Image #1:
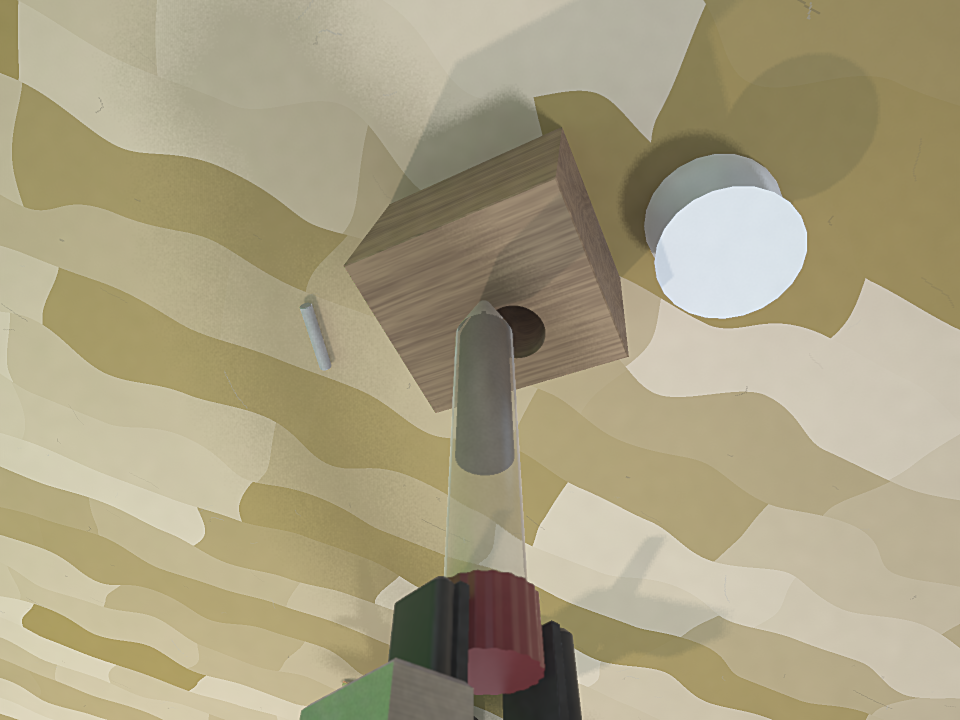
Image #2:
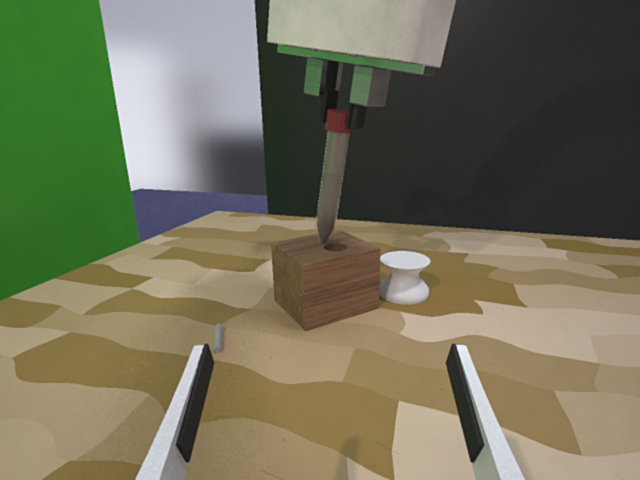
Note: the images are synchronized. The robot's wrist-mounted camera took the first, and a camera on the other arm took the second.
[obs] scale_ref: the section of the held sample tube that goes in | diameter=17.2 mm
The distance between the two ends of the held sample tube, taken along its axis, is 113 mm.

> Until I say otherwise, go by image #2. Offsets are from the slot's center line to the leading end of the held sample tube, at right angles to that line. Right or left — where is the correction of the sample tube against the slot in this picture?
Right
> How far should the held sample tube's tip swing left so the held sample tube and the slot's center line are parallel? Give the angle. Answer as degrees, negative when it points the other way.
-8
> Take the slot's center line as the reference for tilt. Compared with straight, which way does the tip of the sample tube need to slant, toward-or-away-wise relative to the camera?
Toward the camera
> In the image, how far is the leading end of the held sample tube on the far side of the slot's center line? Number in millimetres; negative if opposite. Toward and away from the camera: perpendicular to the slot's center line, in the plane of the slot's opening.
9
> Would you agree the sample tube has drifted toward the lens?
No
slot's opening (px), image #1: (514, 332)
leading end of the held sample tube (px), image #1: (483, 305)
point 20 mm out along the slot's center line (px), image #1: (508, 367)
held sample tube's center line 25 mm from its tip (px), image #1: (484, 357)
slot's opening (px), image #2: (335, 247)
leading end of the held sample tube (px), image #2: (322, 243)
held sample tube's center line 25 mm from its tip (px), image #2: (326, 217)
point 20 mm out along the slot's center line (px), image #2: (335, 224)
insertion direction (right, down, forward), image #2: [0.01, 0.95, 0.30]
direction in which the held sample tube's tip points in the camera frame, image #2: [-0.13, 0.90, 0.41]
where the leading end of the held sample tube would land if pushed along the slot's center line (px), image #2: (323, 244)
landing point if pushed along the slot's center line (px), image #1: (484, 304)
